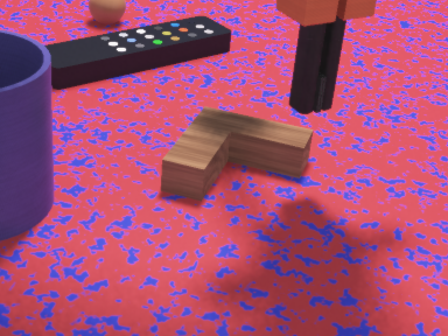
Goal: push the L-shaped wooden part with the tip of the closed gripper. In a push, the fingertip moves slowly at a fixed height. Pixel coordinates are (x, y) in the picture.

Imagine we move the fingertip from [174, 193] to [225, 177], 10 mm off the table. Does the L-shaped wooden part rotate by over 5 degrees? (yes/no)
yes
